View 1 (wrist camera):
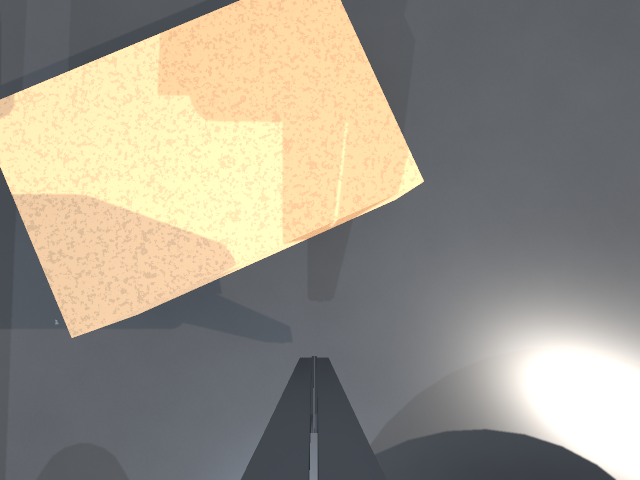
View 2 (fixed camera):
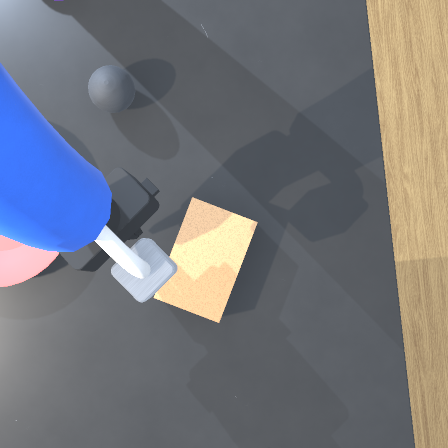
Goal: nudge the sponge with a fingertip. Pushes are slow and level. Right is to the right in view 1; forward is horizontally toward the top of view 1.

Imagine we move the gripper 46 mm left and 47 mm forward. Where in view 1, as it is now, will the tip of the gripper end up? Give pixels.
(182, 227)

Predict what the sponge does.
It slides, and turns clockwise by about 20° (seen from above).
